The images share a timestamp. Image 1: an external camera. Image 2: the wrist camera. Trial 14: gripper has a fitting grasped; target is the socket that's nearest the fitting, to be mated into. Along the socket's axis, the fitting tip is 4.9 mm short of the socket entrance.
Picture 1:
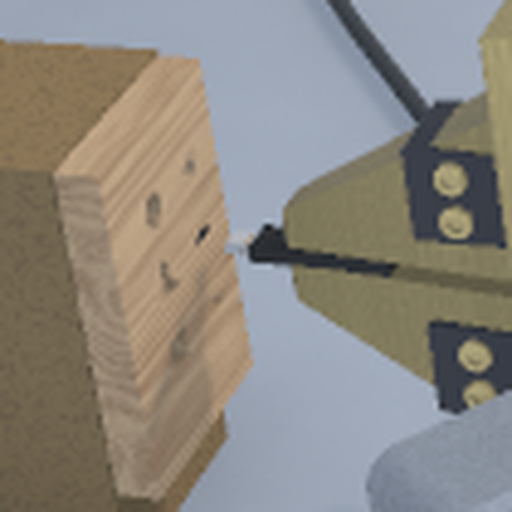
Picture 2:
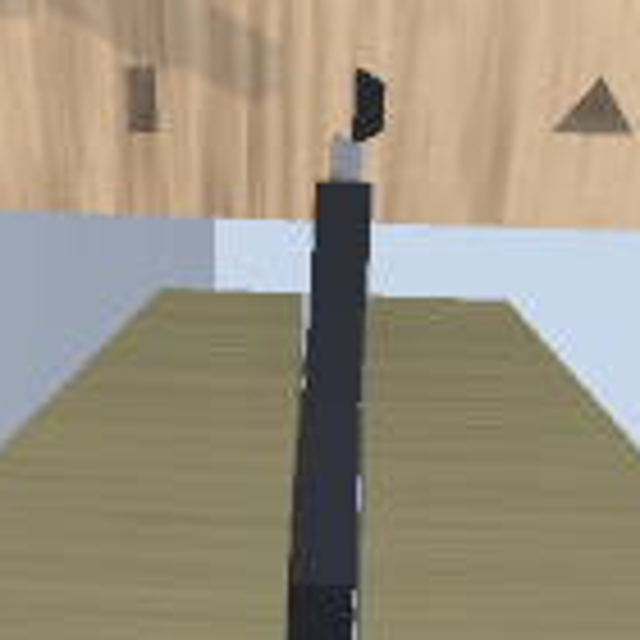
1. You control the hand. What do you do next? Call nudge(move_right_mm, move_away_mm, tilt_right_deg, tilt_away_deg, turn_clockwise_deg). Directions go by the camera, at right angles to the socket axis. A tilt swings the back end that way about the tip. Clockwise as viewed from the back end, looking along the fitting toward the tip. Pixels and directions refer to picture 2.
nudge(1.3, -0.5, 1, 0, 0)
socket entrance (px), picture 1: (202, 233)
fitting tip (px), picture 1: (230, 240)
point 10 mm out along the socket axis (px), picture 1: (255, 238)
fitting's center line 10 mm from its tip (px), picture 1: (284, 246)
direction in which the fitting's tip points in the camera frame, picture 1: [-0.93, -0.04, 0.36]
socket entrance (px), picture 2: (368, 107)
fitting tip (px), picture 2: (346, 168)
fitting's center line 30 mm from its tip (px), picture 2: (318, 617)
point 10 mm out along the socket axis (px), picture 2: (367, 223)
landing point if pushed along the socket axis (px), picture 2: (347, 113)
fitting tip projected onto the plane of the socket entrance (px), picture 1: (204, 238)

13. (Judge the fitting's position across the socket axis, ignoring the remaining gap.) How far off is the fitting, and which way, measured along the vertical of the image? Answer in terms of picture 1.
0.7 mm toward the bottom
